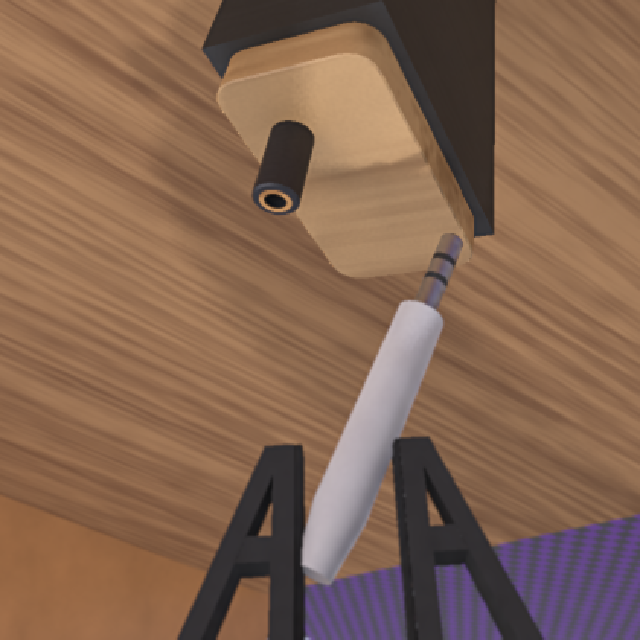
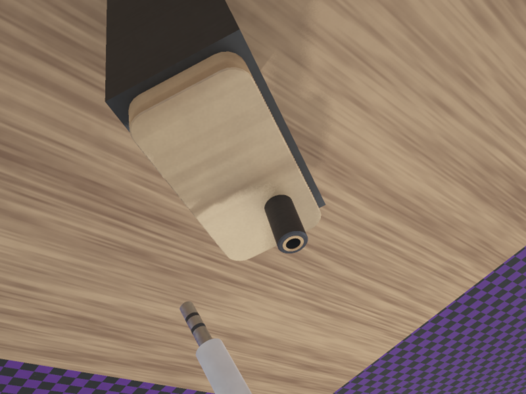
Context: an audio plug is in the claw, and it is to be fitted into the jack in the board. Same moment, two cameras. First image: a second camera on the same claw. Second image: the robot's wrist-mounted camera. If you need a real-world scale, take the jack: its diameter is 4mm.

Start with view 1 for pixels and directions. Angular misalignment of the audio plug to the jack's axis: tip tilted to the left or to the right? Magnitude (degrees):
right, 16 degrees

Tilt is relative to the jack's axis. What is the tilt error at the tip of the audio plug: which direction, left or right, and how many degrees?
Right, 16°

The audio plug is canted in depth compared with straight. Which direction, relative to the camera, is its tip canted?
Toward the camera

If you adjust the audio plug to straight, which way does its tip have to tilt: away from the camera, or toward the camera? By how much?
Away from the camera, 3 degrees

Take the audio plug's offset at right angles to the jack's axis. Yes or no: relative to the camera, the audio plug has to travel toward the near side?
No

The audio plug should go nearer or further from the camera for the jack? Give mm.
Further, 8.9 mm.

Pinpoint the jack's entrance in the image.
(275, 201)

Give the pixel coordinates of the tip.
(453, 238)

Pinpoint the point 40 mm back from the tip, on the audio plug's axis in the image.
(344, 499)

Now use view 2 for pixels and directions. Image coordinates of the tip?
(185, 305)

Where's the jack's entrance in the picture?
(293, 243)

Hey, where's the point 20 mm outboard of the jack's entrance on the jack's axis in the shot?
(317, 305)

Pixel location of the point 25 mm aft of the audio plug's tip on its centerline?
(230, 388)

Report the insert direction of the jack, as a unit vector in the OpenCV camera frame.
[-0.23, -0.64, 0.73]

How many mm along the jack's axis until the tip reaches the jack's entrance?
8.2 mm

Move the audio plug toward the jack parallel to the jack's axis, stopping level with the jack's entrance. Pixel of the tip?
(181, 279)

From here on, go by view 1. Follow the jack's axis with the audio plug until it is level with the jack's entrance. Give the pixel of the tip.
(455, 196)

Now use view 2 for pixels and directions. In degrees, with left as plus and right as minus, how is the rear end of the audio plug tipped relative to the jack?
-16°

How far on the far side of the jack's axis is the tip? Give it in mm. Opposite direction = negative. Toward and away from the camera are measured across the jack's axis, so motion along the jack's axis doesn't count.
2.3

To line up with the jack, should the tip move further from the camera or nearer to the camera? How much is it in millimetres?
nearer, 2.3 mm
